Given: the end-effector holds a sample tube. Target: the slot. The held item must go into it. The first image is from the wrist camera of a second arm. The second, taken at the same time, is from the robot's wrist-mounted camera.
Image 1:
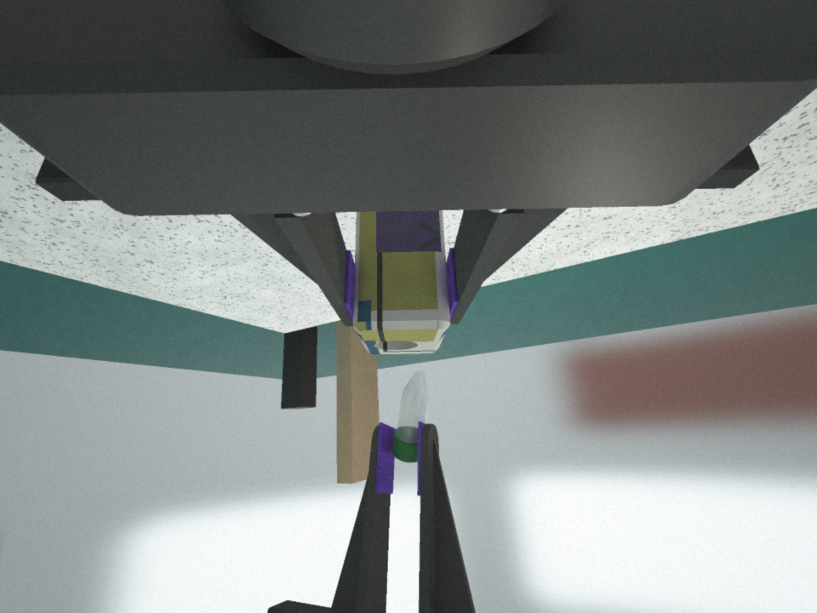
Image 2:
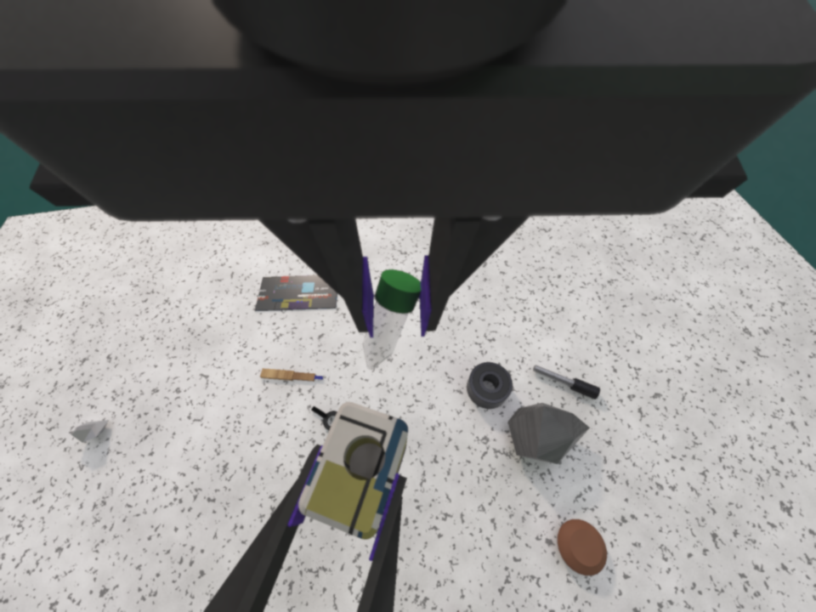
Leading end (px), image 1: (420, 370)
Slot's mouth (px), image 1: (396, 345)
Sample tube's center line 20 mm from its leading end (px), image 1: (414, 404)
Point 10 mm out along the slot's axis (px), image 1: (396, 369)
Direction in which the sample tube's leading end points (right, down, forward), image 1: [0.13, -0.96, -0.23]
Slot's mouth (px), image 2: (364, 456)
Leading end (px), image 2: (370, 367)
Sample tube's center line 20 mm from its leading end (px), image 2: (382, 335)
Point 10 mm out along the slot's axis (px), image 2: (362, 453)
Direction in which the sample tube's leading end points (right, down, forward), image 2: [-0.31, 0.81, 0.50]
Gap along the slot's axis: 5.0 mm
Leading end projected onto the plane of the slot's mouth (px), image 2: (371, 371)
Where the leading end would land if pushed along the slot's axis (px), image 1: (419, 360)

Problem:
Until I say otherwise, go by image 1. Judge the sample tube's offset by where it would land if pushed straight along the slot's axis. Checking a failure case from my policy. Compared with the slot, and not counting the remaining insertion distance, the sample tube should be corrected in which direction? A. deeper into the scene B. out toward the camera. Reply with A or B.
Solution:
B

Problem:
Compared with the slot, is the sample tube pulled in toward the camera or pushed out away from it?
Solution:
Pushed out

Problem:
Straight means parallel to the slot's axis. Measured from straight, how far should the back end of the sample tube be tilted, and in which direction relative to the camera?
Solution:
31°, toward the camera

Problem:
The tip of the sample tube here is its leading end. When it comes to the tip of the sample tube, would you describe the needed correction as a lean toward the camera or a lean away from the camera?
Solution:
Away

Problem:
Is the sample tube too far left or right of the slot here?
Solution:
right

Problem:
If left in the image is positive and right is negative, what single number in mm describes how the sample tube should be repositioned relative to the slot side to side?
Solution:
+10.8 mm

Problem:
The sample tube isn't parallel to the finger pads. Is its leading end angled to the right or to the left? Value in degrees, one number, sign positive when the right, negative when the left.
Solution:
19

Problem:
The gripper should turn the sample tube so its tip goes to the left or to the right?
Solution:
So the tip goes to the left.

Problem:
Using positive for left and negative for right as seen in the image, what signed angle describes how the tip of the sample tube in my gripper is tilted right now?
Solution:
-9°

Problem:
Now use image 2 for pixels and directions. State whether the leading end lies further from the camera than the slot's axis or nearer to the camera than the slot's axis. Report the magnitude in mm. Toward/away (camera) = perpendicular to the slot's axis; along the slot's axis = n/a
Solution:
Further, 36.8 mm

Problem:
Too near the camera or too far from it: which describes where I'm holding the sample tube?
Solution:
Too far from it.
